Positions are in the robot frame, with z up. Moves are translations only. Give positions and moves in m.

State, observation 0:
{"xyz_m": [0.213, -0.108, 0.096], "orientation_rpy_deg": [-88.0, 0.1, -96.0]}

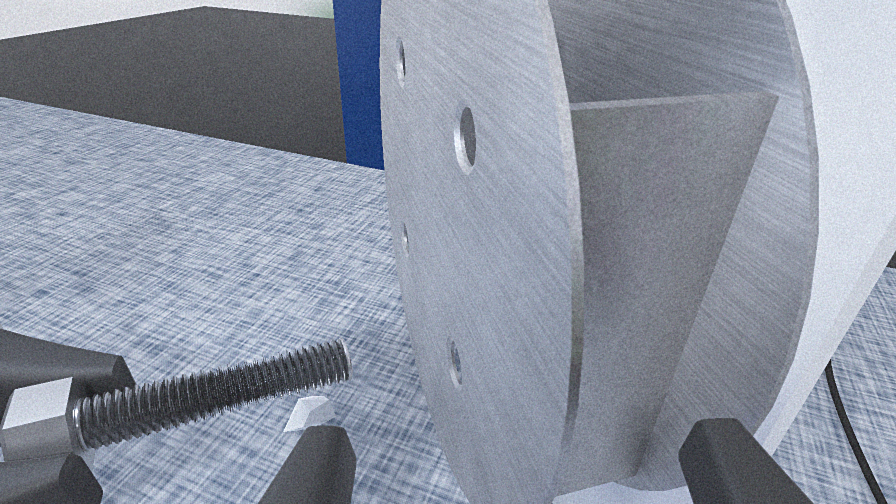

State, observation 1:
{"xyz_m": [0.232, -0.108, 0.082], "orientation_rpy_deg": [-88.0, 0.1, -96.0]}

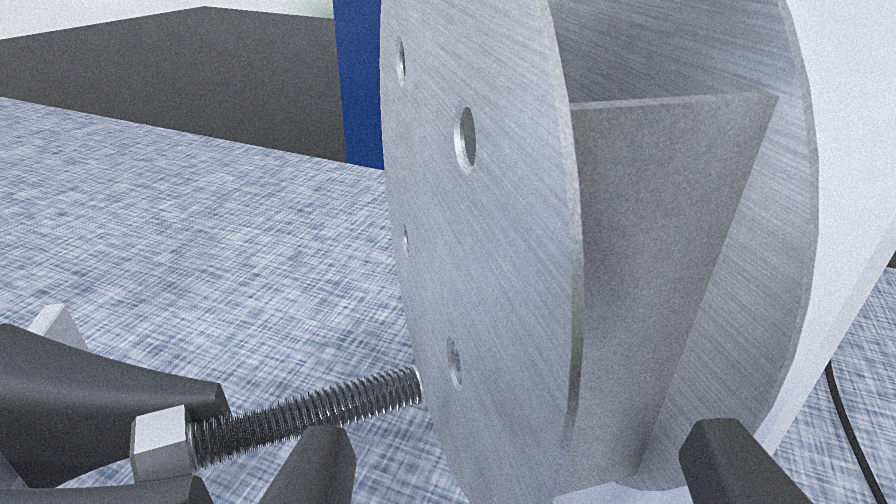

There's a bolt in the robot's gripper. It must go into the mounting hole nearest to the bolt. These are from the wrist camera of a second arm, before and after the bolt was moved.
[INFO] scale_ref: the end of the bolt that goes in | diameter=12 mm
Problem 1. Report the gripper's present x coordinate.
0.232 m
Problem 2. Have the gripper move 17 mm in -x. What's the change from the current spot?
[-0.017, 0.000, 0.000]
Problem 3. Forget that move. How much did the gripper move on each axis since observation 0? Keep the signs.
[0.019, 0.000, -0.014]
